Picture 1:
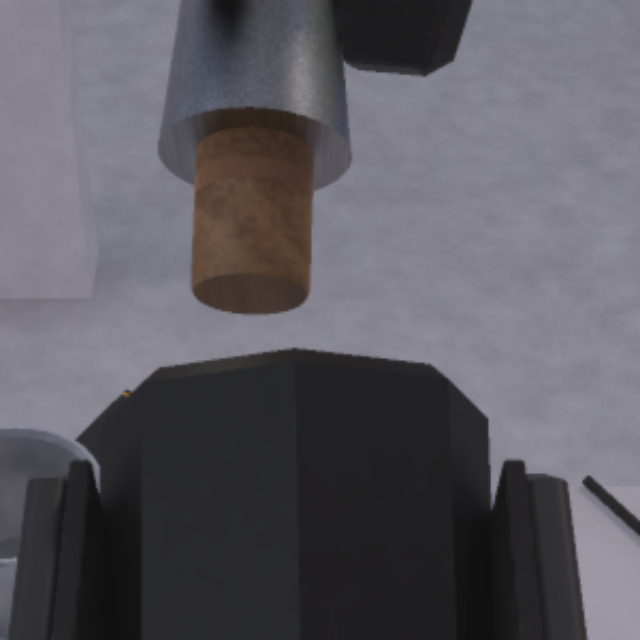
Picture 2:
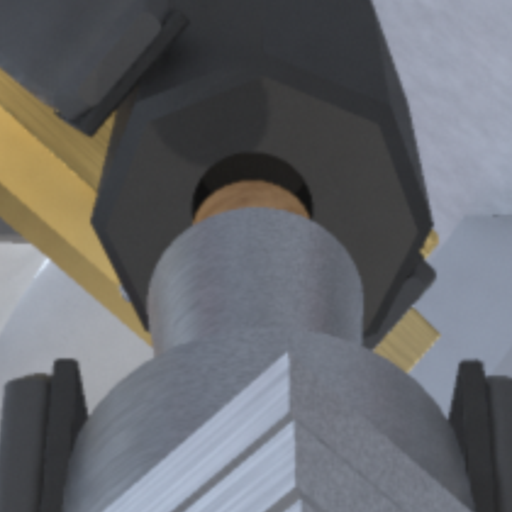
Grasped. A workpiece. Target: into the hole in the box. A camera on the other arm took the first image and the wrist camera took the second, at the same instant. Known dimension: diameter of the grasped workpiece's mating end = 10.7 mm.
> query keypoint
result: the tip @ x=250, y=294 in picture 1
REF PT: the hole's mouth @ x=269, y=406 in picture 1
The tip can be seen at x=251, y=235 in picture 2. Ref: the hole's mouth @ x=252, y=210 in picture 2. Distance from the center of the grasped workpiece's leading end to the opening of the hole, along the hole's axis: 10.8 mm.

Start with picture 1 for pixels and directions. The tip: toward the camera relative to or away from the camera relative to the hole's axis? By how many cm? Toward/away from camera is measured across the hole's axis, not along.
0.17 cm away
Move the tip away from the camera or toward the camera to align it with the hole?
Toward
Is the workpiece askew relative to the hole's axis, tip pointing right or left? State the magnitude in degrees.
2.5° left
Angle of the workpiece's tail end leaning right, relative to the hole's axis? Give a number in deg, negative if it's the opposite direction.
2.5
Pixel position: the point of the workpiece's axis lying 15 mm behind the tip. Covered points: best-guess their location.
x=255, y=137
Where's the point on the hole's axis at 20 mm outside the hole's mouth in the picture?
x=266, y=188
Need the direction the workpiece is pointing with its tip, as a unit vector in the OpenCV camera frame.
[-0.03, 0.99, -0.15]
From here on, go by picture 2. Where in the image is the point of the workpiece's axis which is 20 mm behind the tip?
x=257, y=349
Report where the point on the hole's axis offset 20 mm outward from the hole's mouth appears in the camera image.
x=249, y=306
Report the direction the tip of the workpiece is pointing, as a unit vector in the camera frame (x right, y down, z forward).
[-0.03, -0.61, 0.79]
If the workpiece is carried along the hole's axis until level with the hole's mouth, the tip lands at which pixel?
x=253, y=187
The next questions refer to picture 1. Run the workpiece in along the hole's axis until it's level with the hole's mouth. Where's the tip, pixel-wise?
x=251, y=411
